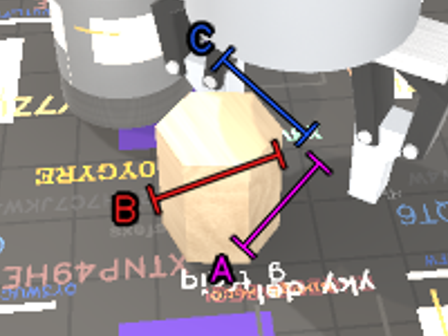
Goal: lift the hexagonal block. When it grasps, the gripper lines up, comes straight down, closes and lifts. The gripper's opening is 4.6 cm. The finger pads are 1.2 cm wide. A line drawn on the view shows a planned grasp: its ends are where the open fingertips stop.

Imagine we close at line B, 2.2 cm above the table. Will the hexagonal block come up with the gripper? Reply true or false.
true
